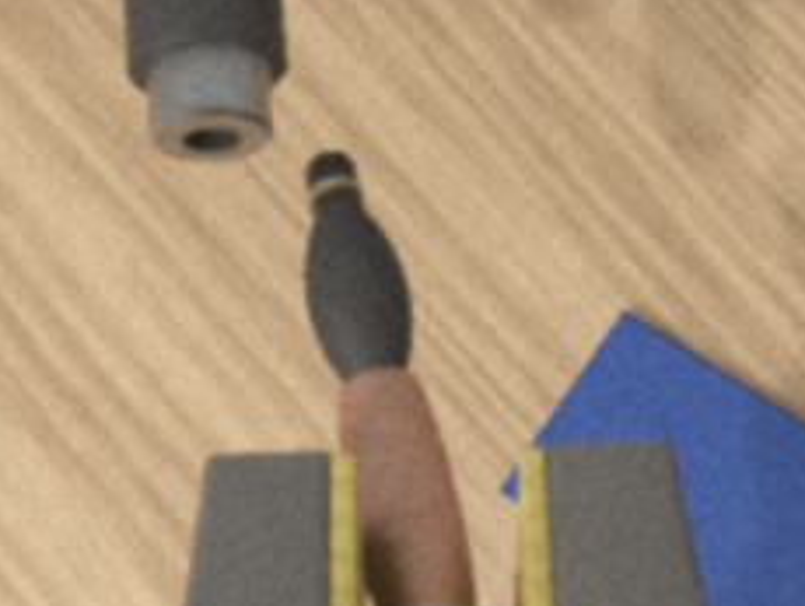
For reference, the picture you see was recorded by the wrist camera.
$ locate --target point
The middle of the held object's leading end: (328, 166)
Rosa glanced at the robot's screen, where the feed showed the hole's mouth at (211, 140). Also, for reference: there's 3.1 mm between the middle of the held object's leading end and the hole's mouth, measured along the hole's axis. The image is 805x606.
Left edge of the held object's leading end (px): (305, 169)
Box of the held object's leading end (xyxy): [305, 150, 351, 181]
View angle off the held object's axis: 51°
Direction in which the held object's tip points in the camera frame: [-0.17, -0.88, 0.43]
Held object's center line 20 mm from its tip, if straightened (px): (345, 407)
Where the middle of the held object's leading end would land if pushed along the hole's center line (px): (326, 129)
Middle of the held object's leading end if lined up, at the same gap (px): (213, 176)
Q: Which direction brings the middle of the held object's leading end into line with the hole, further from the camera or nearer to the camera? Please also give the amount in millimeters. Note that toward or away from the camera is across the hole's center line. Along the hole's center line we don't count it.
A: Further, 0.8 mm
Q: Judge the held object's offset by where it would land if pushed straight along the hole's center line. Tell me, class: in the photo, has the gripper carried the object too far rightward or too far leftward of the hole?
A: It has carried it too far rightward.
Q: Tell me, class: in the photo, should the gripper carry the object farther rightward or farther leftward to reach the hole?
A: It should carry it farther leftward.
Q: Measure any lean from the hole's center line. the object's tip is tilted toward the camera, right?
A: no
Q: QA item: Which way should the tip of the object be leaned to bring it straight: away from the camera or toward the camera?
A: The tip should be leaned 17° toward the camera.
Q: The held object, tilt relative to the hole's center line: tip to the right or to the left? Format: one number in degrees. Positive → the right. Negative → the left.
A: -6
